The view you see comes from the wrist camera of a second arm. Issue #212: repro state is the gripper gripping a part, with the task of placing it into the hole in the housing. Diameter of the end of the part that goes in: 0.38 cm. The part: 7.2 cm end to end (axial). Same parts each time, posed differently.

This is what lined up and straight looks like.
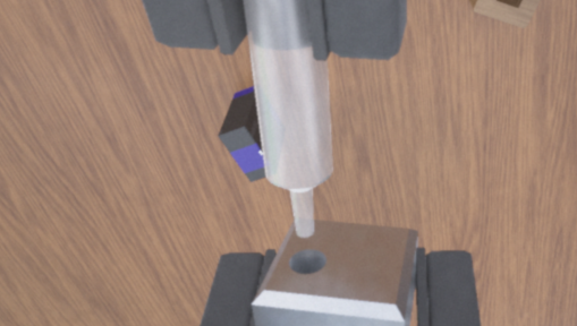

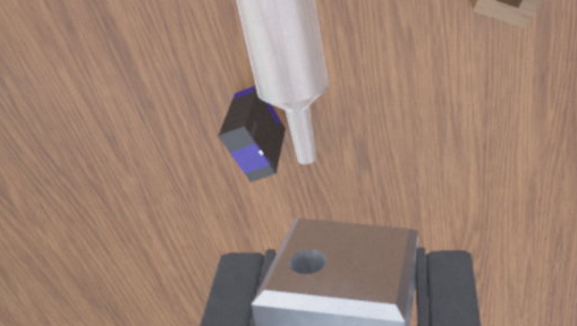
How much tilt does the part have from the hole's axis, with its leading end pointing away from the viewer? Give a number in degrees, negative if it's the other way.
-1.8
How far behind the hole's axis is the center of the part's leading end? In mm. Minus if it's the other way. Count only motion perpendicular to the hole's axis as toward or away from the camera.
2.2
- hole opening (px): (307, 261)

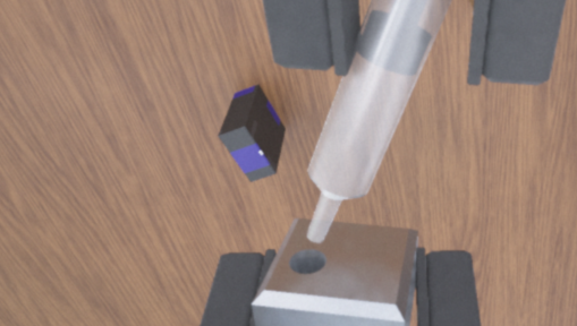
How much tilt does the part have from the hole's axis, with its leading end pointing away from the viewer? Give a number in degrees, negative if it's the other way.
-0.6
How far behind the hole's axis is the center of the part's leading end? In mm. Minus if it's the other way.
0.7
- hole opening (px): (307, 261)

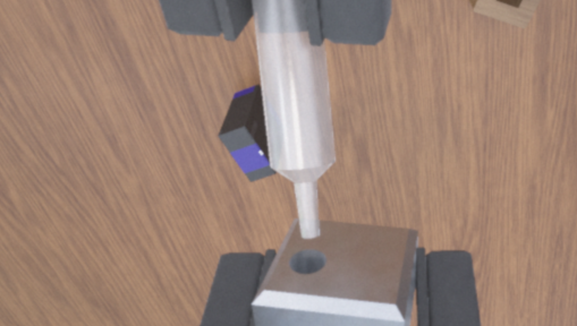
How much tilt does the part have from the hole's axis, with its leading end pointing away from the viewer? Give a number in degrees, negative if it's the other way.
-21.7
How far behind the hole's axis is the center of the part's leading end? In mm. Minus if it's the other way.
-1.6
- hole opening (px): (307, 261)
